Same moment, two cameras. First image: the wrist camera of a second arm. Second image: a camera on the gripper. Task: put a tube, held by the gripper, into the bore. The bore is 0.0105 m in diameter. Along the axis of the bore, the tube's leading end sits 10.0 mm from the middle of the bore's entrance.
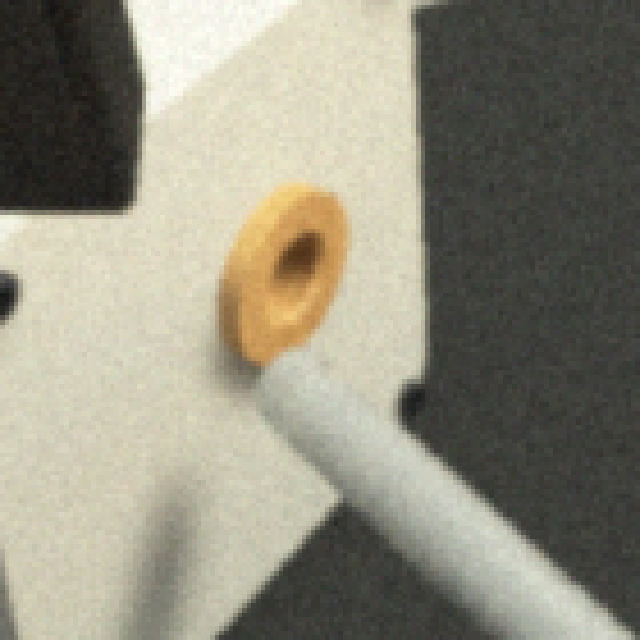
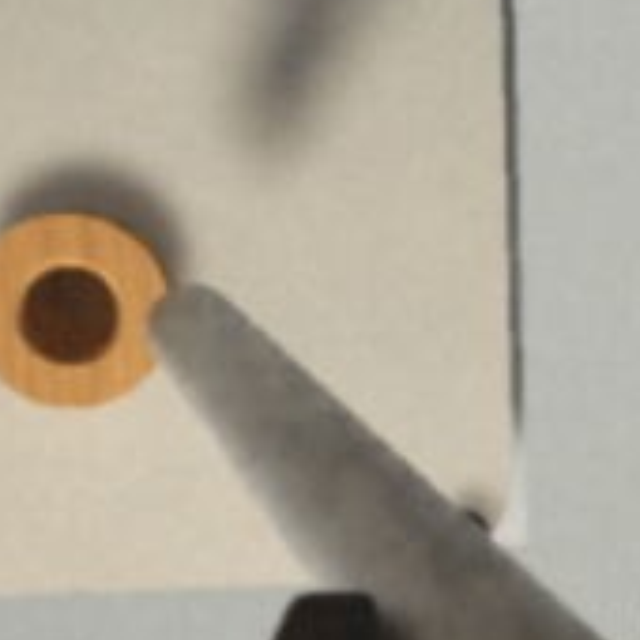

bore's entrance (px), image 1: (296, 278)
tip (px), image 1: (288, 383)
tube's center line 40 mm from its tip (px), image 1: (518, 598)
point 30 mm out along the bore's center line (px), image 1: (511, 368)
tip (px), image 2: (192, 328)
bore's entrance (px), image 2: (69, 312)
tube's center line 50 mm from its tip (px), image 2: (292, 442)
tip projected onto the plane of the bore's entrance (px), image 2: (209, 311)
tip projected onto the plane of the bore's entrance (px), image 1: (217, 352)
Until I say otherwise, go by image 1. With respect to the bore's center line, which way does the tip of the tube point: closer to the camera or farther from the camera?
farther
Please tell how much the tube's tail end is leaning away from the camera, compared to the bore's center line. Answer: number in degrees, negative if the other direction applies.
-12.7
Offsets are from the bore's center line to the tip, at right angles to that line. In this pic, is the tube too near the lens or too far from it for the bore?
Too near
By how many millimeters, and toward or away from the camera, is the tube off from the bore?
10.1 mm toward the camera.
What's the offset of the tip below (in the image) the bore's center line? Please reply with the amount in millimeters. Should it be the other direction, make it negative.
11.4
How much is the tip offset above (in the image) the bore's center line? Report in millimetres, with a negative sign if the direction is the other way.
-11.4
